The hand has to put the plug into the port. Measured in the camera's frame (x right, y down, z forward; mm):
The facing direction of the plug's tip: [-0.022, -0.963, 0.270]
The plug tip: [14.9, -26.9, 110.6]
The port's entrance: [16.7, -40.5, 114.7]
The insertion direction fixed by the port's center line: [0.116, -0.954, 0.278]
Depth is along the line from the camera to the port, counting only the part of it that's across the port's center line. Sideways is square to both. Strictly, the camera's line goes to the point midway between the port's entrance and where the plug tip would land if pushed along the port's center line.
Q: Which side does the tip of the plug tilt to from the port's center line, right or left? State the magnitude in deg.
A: 8° left

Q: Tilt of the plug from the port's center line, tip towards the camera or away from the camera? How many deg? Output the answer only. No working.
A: 1° towards

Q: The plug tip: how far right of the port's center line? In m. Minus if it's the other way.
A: 0.000
